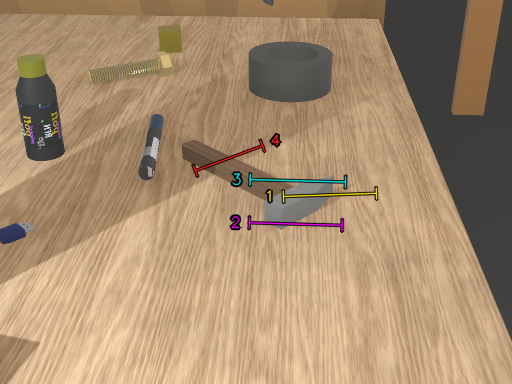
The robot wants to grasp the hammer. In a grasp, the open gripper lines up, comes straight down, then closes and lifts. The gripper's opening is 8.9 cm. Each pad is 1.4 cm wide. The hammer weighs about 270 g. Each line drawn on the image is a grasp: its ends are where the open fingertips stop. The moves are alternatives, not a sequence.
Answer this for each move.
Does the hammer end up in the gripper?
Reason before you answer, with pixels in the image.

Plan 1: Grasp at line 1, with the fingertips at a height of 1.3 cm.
Open fingertips: (283, 196) and (376, 193)
Way in: a finger hits the hammer at (282, 192).
Answer: No

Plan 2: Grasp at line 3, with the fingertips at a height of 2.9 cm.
Open fingertips: (250, 179) and (345, 182)
Way in: clear.
Between the pads: nothing. They close 0.8 cm short of it.
Answer: No
